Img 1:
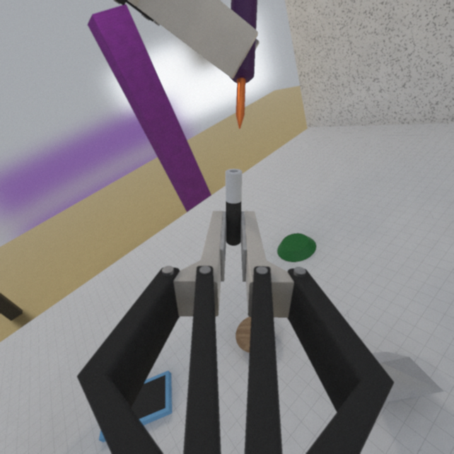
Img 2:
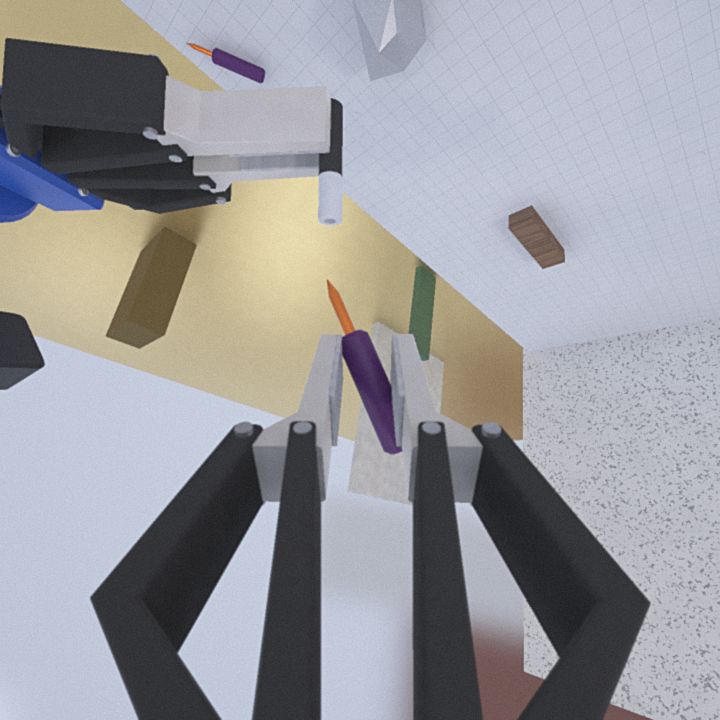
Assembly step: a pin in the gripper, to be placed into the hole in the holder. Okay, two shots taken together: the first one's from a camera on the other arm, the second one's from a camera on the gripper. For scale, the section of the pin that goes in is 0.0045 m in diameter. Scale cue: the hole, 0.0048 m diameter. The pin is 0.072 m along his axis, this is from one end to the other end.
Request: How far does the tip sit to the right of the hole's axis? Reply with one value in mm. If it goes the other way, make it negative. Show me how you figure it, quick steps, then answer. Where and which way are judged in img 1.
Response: Tip at x=239, y=128, hole at x=233, y=171
Gap along the axis ≈ 22.3 mm
Pushed straight in, it lands at x=239, y=171
Its miss has a component of 5.2 px to the right
Scale that way ≈ 1.82 px/mm
Offset = 5.2 / 1.82 = 2.9 mm
So: 2.9
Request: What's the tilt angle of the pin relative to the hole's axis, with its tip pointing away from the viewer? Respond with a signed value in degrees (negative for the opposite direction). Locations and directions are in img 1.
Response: -24
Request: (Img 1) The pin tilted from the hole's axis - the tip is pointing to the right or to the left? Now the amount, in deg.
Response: 2° left
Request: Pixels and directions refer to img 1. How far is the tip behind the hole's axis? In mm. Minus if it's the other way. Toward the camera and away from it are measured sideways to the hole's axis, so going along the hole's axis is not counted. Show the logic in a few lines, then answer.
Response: Img 1: tip at x=239, y=128, hole at x=233, y=171
Img 2: tip at x=327, y=279, hole at x=330, y=221
Let g be the gap along the axis, d the offset away from img 1's camera, and s the offset to the right in img 1
s ≈ 2.9 mm
In img 1 it looks 20.8 mm out along the axis: 0.96 g + 0.29 d = 20.8
In img 2 it looks -0.9 mm across the axis (right is positive): 0.98 d + 0.19 s = -0.9
Solving: g = 22.1 mm, d = -1.5 mm
So: -1.5
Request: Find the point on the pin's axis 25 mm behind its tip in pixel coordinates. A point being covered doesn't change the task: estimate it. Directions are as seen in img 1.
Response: x=241, y=76
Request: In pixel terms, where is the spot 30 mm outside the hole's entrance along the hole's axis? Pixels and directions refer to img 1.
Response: x=234, y=111
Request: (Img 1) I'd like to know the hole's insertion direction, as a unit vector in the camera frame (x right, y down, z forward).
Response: [0.01, 0.87, 0.49]
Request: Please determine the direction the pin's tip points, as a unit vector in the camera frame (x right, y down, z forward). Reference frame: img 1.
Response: [-0.03, 0.99, 0.10]
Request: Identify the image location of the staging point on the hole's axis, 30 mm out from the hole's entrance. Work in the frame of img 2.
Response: x=329, y=297
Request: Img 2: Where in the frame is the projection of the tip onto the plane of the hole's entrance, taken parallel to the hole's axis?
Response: x=327, y=224
